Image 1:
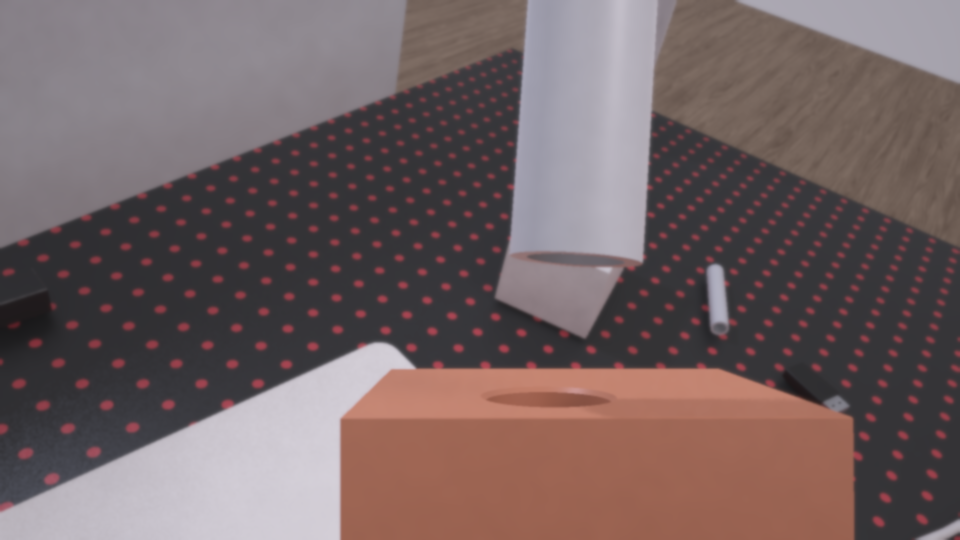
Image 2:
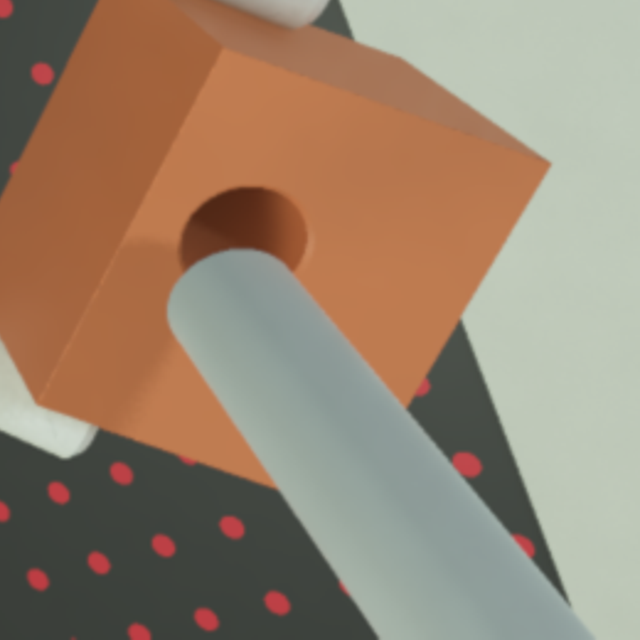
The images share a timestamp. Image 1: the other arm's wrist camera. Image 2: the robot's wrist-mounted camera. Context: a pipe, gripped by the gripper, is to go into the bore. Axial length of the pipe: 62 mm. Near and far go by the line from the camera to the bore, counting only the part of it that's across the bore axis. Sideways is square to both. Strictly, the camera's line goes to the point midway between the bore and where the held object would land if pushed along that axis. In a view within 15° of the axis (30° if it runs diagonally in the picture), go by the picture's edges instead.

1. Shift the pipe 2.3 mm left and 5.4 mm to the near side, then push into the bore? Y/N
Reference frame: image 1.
No. That move goes the wrong way. Swing the pipe's tail end 4 deg left and 4 deg to the near side, pivoting on its tip. Shift the pipe 2.3 mm left and 5.4 mm to the far side. Then guide it straight in.
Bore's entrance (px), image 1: [548, 396]
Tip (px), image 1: [575, 259]
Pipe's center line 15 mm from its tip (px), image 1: [586, 80]
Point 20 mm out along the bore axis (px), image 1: [547, 170]
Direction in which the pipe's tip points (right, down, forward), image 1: [-0.08, 0.99, -0.09]
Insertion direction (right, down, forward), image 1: [0.00, 1.00, -0.02]
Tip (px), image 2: [232, 303]
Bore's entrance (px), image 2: [245, 244]
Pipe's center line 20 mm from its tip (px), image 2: [348, 458]
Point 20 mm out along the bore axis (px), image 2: [348, 358]
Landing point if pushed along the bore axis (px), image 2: [180, 240]
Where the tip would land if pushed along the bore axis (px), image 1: [575, 406]

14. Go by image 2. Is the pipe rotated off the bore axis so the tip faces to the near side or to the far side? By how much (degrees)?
6 deg to the near side

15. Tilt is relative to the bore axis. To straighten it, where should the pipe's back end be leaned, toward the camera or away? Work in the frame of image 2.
It should be leaned toward the camera.
